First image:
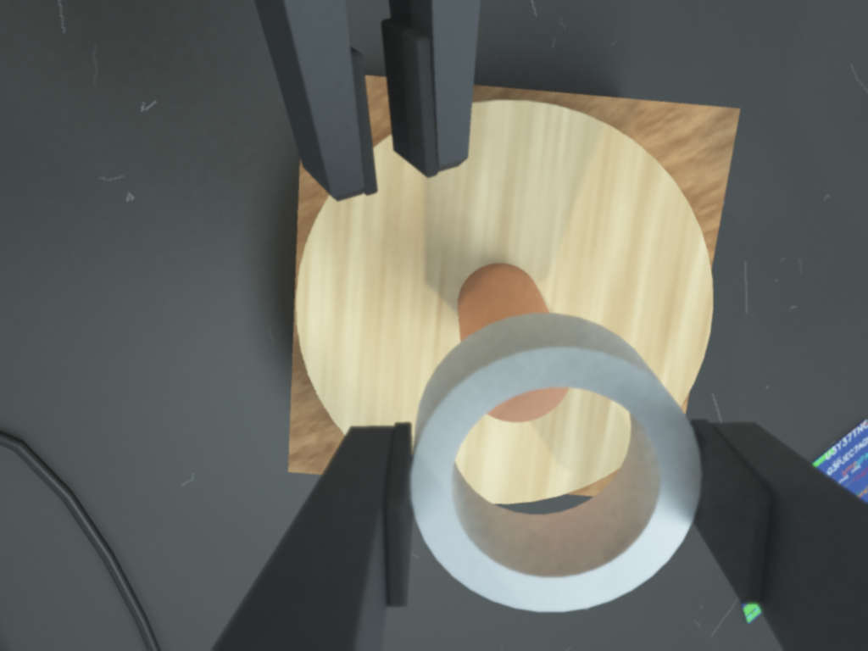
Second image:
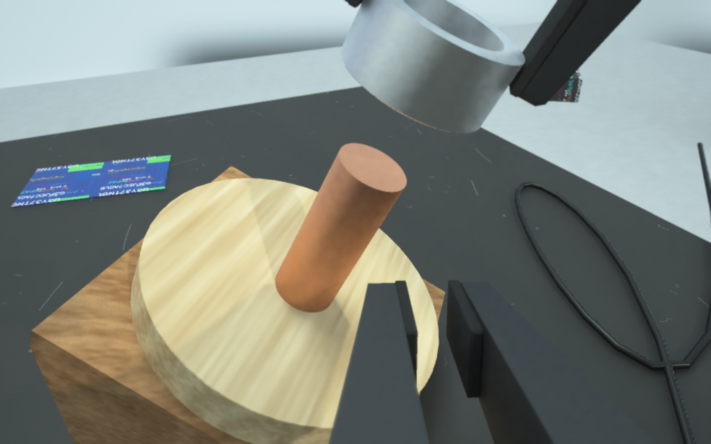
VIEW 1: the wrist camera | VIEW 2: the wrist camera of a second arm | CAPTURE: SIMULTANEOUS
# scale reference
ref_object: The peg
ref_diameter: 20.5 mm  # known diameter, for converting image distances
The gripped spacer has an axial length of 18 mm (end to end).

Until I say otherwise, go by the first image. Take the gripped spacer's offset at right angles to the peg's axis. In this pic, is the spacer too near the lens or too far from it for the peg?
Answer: Too far
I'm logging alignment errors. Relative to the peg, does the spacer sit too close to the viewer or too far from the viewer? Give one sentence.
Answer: It sits too far from the viewer.
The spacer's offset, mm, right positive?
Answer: 1 mm
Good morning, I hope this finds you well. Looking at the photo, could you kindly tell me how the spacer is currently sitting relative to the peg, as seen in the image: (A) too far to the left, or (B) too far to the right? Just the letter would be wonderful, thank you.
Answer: B
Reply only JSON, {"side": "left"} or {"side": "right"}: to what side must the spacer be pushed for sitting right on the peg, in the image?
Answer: {"side": "left"}
